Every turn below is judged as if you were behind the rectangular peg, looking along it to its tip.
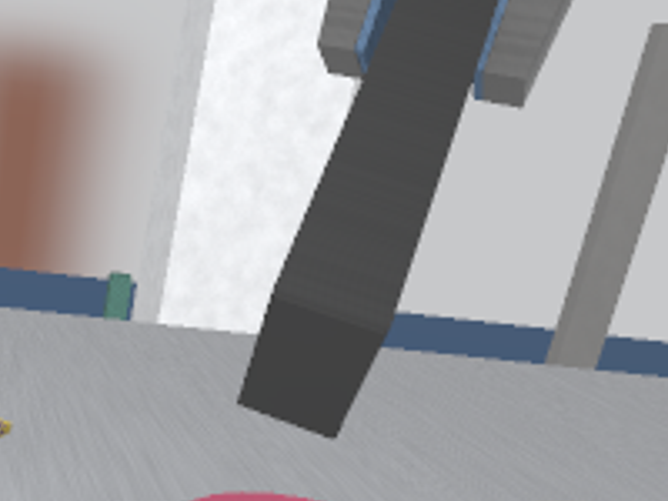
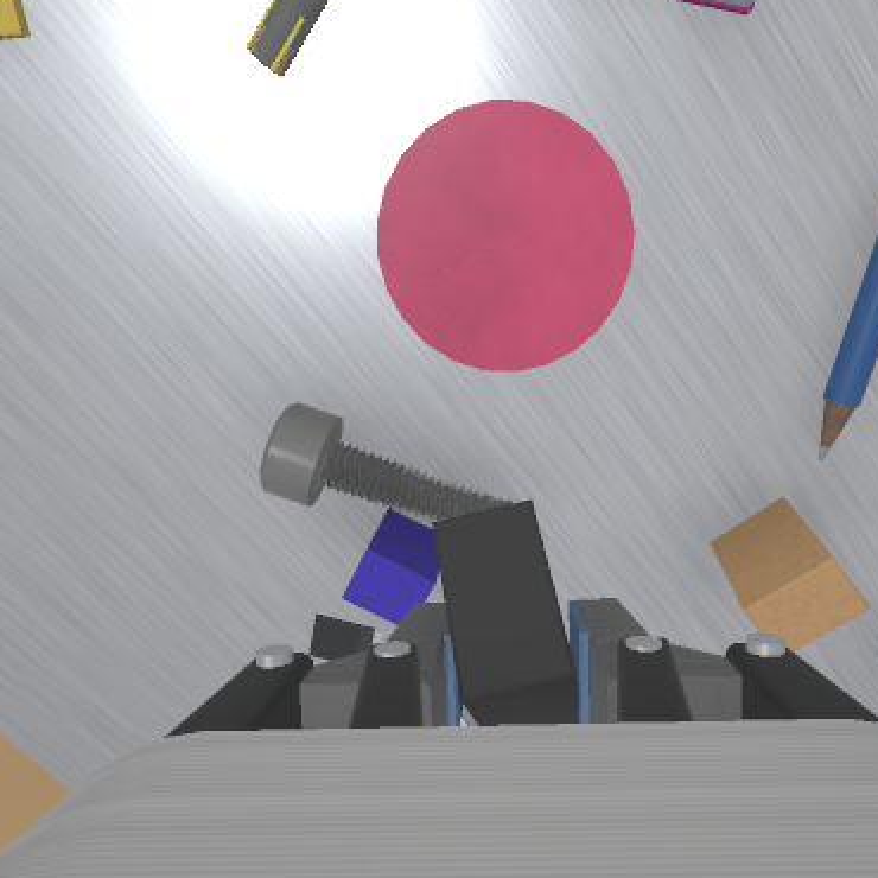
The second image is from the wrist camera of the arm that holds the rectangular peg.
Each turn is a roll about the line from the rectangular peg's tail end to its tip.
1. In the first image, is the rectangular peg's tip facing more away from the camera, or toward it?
Toward

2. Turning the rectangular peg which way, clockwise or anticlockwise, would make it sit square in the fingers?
Clockwise
